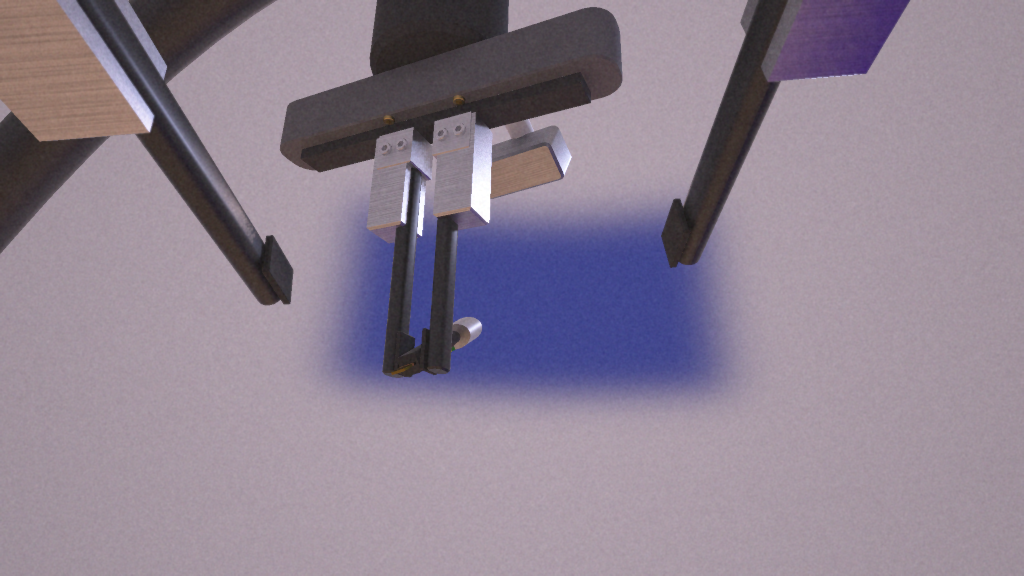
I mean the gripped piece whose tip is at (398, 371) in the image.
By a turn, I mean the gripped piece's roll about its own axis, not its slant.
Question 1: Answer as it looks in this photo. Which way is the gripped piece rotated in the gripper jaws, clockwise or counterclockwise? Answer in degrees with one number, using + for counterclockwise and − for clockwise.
11.2
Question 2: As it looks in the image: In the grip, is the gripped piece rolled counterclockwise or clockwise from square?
Counterclockwise
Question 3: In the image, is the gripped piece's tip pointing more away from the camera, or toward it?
Toward
